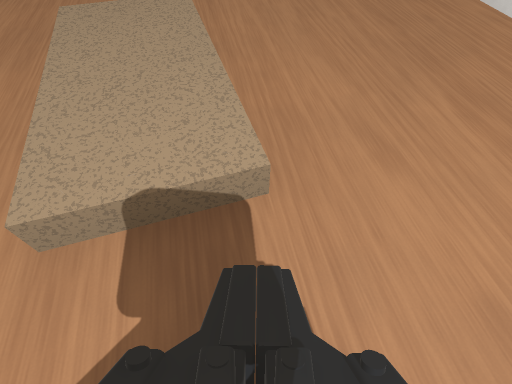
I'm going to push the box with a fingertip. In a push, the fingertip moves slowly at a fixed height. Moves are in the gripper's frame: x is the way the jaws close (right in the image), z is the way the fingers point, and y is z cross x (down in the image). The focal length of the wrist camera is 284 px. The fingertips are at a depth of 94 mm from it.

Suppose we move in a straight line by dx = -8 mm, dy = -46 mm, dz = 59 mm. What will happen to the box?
It slides, and turns counterclockwise by about 5° (seen from above).
